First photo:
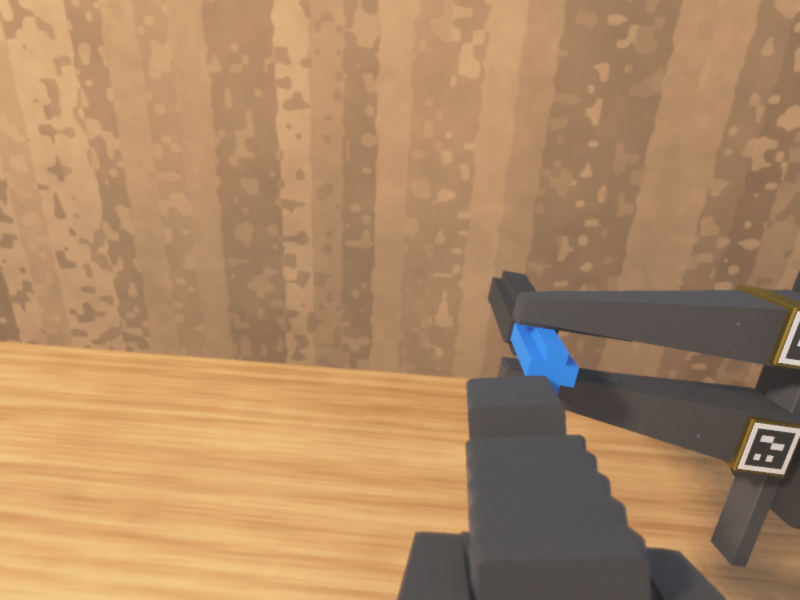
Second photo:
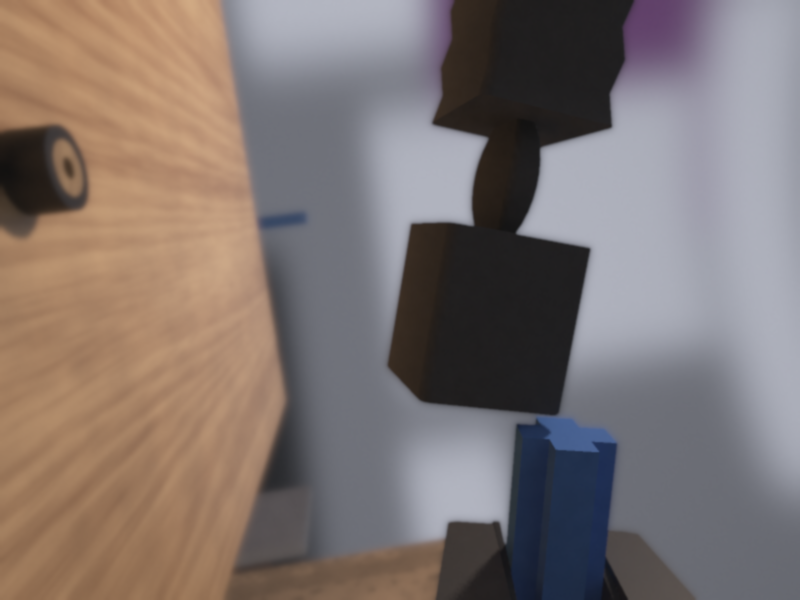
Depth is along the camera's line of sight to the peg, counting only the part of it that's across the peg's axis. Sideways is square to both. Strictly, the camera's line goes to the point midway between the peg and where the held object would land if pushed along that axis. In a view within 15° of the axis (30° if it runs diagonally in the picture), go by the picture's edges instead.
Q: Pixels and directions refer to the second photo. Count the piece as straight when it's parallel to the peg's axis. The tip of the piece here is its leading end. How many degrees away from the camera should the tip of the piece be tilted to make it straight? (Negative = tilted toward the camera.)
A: 5°
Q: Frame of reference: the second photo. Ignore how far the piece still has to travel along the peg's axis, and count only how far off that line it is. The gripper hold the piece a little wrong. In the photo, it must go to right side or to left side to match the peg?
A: Right side
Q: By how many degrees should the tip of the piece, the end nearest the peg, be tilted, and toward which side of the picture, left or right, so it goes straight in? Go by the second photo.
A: 6° to the right
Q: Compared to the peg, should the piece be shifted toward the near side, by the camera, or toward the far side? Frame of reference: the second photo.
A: Toward the near side, 6.1 mm.
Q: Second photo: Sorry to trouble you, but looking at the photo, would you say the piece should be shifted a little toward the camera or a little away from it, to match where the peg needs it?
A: toward
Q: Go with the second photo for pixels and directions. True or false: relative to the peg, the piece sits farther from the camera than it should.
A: True
